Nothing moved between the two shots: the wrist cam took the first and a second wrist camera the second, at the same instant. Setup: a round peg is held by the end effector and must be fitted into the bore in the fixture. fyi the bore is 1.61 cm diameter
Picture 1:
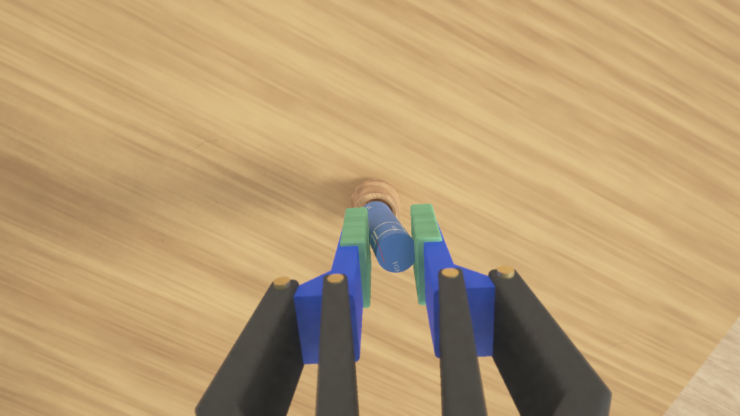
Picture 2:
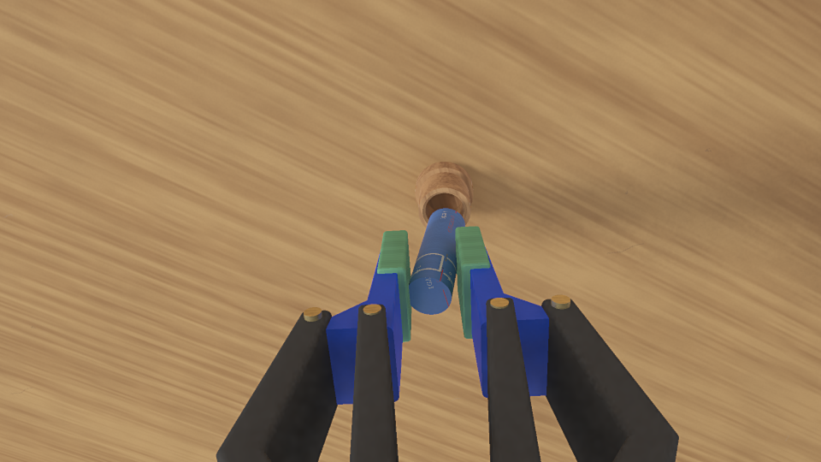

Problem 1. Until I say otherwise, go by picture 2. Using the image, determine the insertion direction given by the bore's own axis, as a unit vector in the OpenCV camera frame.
[0.05, -0.49, 0.87]
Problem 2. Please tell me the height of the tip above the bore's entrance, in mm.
8.4
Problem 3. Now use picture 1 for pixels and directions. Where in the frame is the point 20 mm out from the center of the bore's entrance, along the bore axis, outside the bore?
x=377, y=227
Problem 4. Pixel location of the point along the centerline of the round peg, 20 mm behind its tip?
x=383, y=229
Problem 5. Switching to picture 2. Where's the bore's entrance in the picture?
x=444, y=211
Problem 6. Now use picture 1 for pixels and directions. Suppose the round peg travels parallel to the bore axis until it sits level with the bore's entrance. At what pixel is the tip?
x=374, y=212
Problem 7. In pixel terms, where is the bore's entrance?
x=376, y=215
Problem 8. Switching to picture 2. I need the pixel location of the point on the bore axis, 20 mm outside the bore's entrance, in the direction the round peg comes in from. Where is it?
x=445, y=235
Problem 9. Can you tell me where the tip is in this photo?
x=446, y=224
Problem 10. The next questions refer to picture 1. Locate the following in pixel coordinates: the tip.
x=375, y=217
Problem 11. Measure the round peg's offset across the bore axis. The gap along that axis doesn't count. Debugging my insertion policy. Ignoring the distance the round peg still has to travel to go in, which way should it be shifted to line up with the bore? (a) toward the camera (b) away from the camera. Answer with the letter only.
b
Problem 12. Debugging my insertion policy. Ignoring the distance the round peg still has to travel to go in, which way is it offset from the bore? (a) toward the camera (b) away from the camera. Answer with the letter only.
a
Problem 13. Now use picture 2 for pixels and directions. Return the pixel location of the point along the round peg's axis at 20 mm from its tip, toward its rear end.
x=440, y=250
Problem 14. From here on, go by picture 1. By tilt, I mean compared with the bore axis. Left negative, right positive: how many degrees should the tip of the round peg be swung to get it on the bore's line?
8°
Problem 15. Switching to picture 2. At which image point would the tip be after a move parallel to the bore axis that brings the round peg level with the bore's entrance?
x=446, y=215
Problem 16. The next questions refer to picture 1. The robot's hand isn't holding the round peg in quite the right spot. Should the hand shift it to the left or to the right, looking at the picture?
It should shift it to the right.
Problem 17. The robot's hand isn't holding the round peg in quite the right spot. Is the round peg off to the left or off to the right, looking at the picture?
It's off to the left.
